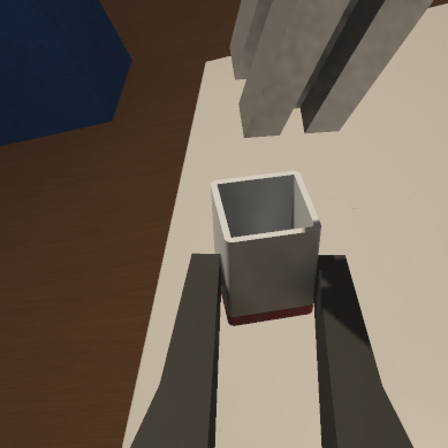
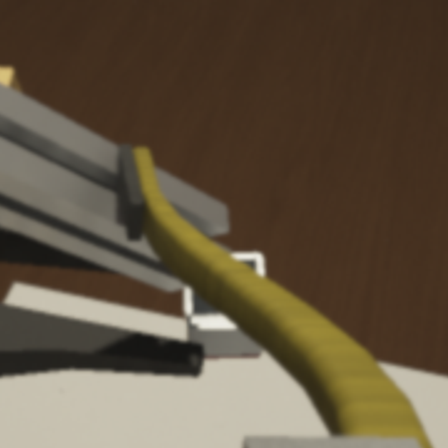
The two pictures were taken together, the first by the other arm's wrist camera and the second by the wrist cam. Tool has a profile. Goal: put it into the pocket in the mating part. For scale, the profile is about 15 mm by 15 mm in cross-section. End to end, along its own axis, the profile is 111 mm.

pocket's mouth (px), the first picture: (264, 204)
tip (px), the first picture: (284, 88)
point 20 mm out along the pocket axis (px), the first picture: (265, 113)
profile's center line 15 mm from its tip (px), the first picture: (309, 35)
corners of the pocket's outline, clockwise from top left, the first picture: (216, 184), (294, 174), (314, 226), (231, 237)
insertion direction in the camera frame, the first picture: [-0.01, 0.69, 0.73]
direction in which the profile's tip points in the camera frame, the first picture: [-0.19, 0.20, 0.96]
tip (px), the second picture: (197, 249)
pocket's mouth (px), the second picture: (224, 290)
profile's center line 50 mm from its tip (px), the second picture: (35, 173)
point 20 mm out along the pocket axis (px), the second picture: (227, 257)
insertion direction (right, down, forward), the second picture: [0.17, 0.47, 0.87]
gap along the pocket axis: 28.2 mm
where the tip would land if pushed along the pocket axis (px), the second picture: (197, 297)
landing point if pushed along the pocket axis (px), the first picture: (279, 224)

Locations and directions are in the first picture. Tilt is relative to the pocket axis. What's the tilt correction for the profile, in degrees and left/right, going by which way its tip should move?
11° right

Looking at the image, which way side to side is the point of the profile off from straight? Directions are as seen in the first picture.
Left

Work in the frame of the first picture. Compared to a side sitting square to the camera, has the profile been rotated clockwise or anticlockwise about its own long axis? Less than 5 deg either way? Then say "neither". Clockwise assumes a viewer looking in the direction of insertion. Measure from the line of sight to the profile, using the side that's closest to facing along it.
anticlockwise

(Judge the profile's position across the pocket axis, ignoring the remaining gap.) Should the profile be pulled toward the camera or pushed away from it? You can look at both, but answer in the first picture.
pushed

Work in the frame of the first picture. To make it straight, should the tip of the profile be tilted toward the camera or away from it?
The tip should be tilted 31° toward the camera.

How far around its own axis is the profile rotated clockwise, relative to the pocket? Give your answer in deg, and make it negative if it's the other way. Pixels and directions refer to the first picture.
0

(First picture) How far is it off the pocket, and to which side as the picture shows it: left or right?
2.9 mm to the right
